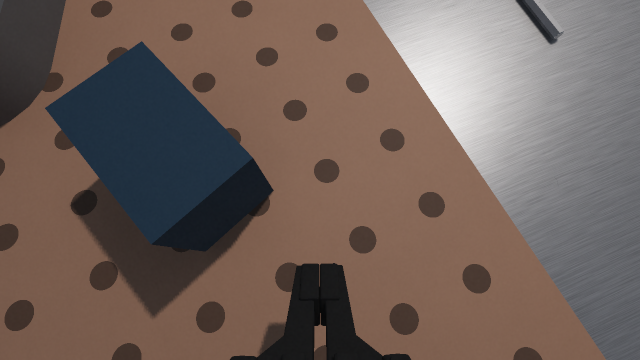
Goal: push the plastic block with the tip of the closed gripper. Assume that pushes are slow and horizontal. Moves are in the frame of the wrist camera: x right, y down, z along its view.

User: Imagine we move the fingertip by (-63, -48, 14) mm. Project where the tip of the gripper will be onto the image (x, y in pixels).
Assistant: (185, 163)

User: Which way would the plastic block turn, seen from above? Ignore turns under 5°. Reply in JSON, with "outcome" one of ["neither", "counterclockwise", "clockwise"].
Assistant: {"outcome": "neither"}

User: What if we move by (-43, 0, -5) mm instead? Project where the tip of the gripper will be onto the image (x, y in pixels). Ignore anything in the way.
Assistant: (211, 281)

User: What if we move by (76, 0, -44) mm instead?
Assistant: (603, 330)
